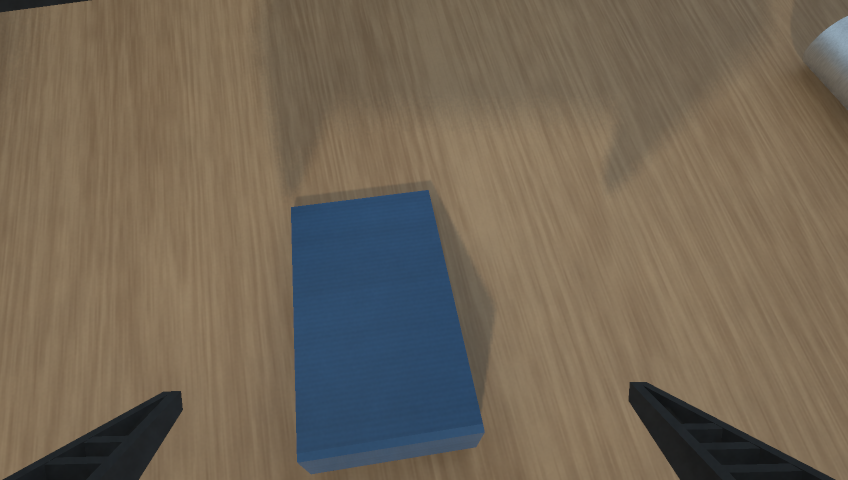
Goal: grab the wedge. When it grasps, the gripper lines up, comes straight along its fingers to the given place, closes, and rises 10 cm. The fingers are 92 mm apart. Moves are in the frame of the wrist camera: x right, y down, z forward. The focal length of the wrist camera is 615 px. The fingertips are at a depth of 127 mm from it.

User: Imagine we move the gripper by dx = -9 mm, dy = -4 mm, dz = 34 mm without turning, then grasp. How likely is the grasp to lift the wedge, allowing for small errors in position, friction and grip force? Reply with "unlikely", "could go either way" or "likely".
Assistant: likely

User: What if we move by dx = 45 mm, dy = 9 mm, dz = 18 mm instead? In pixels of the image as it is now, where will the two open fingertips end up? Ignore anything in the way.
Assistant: (403, 417) and (791, 409)
